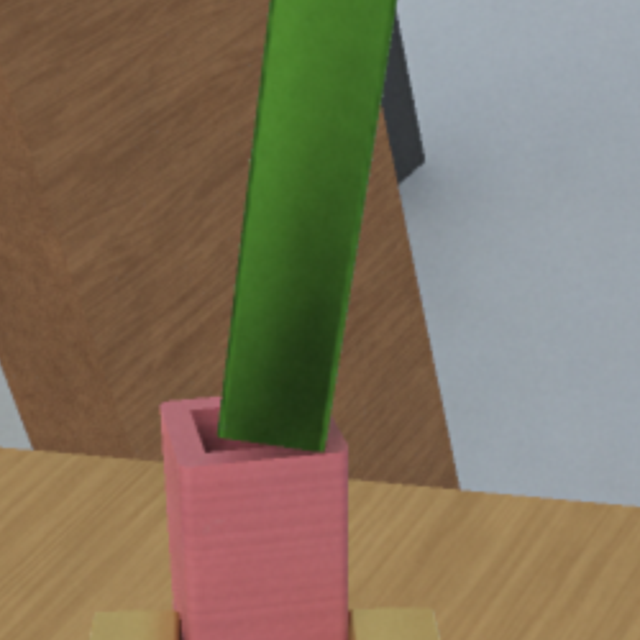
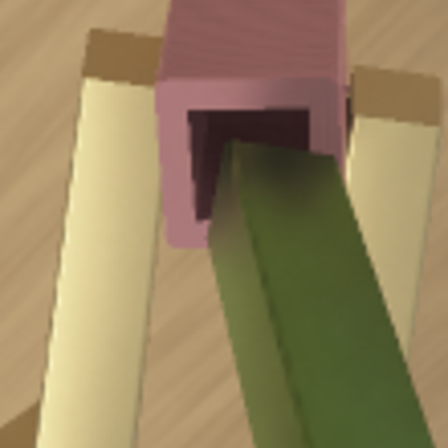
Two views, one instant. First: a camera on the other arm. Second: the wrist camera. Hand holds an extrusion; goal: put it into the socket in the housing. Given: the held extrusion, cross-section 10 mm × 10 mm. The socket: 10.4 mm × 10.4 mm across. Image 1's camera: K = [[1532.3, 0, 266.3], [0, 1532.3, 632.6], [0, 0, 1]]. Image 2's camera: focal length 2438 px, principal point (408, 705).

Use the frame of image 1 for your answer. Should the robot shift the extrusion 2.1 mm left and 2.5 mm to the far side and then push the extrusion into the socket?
No. Swing the extrusion's rear end 9° left, pivoting on its tip. Twist it 14° counterclockwise, as seen from its rear end. Then make that move, and guide it straight in.
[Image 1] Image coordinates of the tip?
(273, 425)
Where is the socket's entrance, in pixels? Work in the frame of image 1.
(251, 425)
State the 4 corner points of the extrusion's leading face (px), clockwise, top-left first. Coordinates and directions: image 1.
(225, 398), (328, 413), (325, 453), (215, 437)
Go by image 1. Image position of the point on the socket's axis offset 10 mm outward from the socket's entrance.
(248, 324)
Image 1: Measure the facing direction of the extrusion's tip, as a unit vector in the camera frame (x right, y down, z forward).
[-0.13, 0.86, 0.49]
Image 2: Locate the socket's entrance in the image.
(251, 165)
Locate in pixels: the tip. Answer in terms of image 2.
(271, 200)
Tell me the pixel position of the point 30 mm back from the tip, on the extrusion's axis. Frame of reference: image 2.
(319, 368)
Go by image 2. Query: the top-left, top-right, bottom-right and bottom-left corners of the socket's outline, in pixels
(187, 110), (308, 108), (313, 219), (195, 221)
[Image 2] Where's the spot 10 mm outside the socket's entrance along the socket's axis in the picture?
(246, 217)
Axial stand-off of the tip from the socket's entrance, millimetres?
1.1 mm
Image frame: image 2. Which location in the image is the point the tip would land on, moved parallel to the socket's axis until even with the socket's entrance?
(271, 195)
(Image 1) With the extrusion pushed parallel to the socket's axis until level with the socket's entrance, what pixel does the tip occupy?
(274, 435)
